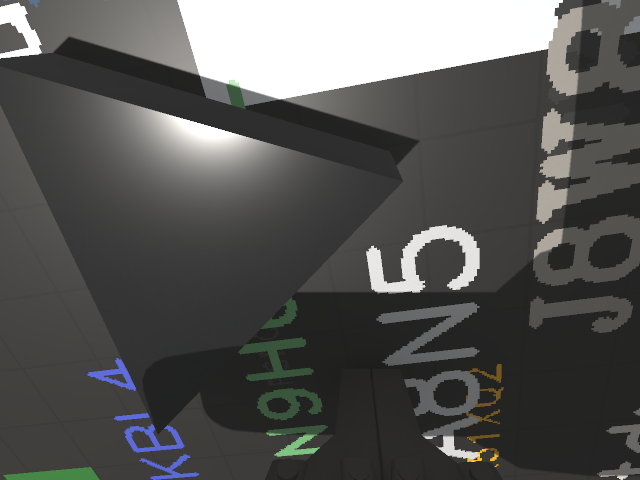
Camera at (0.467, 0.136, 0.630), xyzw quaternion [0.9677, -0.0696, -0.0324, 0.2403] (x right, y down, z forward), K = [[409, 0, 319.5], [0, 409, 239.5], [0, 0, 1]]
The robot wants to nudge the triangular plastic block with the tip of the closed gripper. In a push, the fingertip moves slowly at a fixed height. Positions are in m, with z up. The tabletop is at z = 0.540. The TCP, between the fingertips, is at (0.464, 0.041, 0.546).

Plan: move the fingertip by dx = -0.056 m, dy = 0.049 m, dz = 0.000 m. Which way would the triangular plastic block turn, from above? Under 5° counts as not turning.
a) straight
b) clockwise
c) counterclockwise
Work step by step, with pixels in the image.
The push goes from (369, 391) to (124, 269).
In the image, it goes mostly left.
The center of mass is at (197, 237). Projected to the push's height, it's at (202, 229).
The push's line passes below the center of mass.
Pushing left, below the center of mass, turns it clockwise.
Answer: b

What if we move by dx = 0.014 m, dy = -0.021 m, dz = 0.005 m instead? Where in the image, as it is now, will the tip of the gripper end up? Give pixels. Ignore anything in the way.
(423, 449)
